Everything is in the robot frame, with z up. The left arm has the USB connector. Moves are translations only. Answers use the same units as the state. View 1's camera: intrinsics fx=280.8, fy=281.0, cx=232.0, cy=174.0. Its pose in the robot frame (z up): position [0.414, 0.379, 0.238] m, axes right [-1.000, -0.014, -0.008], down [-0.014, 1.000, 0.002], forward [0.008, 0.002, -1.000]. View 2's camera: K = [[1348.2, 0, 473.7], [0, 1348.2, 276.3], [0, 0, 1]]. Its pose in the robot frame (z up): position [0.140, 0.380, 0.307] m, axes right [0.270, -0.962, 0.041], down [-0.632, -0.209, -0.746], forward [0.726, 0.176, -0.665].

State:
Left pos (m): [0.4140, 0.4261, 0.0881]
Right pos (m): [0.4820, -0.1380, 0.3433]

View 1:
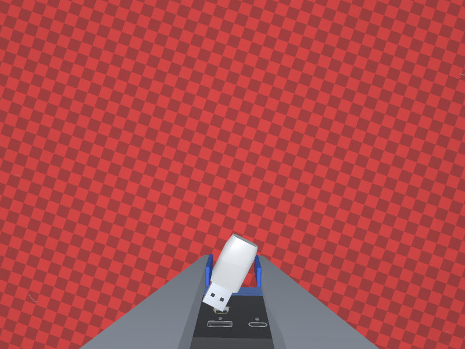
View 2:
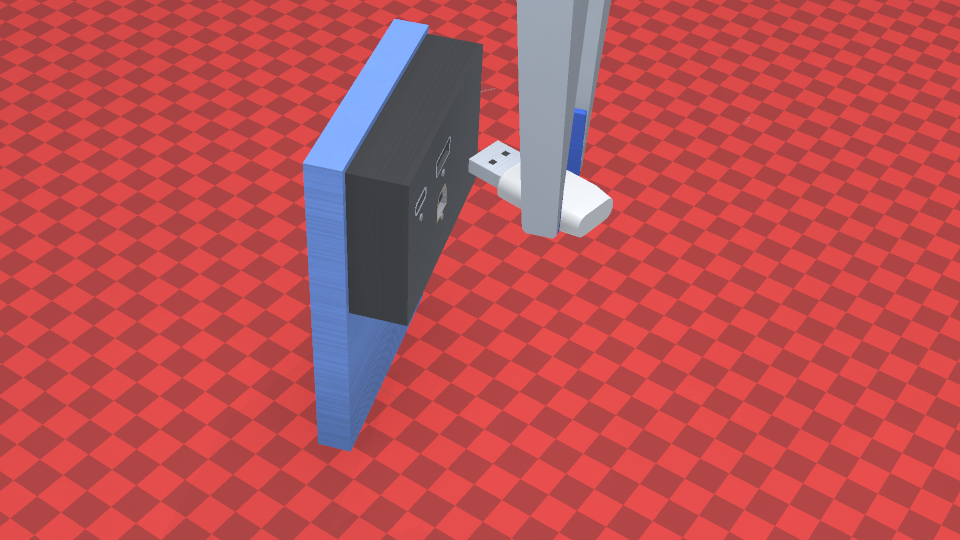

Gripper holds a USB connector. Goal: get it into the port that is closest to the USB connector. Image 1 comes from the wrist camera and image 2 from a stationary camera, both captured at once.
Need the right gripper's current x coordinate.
0.4820 m
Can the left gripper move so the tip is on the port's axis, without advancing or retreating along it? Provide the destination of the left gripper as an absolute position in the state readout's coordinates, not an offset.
[0.4101, 0.4261, 0.0880]
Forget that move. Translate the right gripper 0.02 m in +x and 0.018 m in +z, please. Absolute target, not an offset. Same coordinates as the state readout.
[0.5020, -0.1380, 0.3613]
